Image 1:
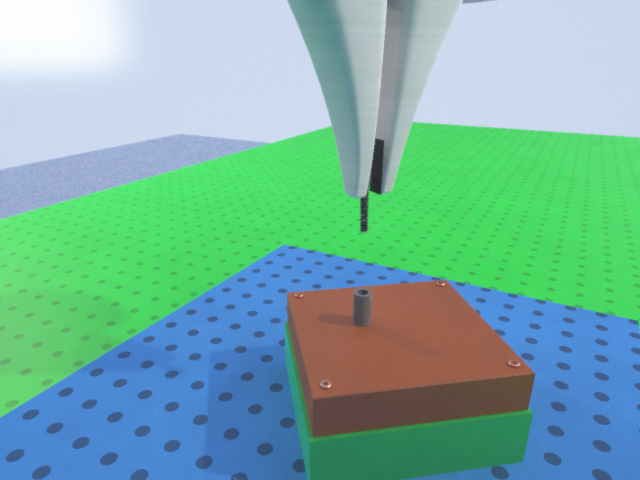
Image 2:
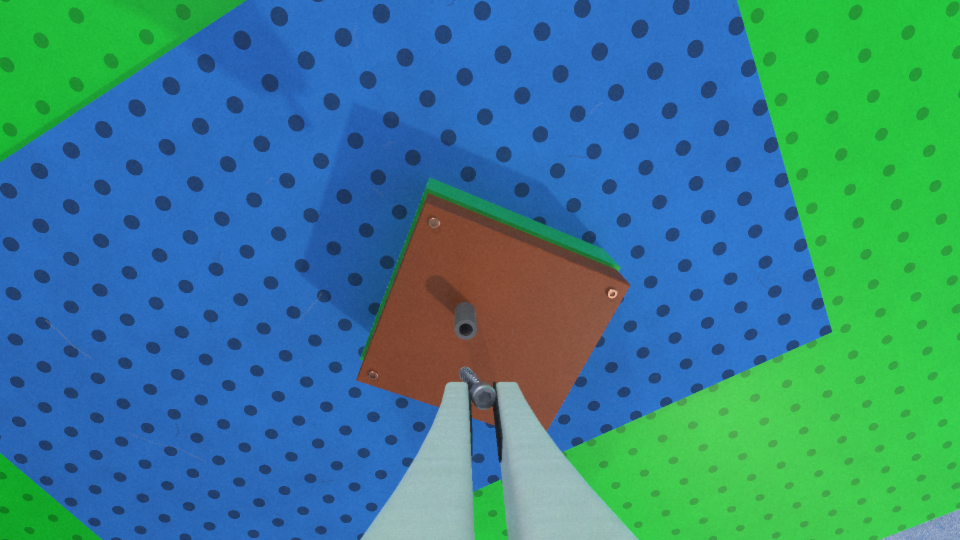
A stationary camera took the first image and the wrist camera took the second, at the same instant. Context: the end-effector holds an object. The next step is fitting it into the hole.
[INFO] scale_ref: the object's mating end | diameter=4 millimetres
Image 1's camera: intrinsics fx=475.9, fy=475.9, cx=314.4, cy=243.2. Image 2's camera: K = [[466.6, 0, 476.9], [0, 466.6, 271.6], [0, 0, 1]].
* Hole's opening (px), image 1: (362, 292)
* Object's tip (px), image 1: (363, 232)
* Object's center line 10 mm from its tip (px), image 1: (364, 207)
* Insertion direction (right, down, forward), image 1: [0.00, 0.93, 0.37]
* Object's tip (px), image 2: (465, 372)
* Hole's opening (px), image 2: (465, 329)
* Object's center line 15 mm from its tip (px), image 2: (476, 387)
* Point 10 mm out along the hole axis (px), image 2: (466, 343)
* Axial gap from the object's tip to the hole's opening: 0.0273 m
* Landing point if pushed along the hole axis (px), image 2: (463, 329)
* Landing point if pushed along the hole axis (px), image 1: (361, 292)
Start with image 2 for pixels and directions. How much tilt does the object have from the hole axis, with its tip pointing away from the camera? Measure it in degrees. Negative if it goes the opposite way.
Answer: 17.2
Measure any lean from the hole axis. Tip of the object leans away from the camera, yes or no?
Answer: Yes
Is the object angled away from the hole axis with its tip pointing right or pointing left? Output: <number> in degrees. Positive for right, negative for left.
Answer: -11.8
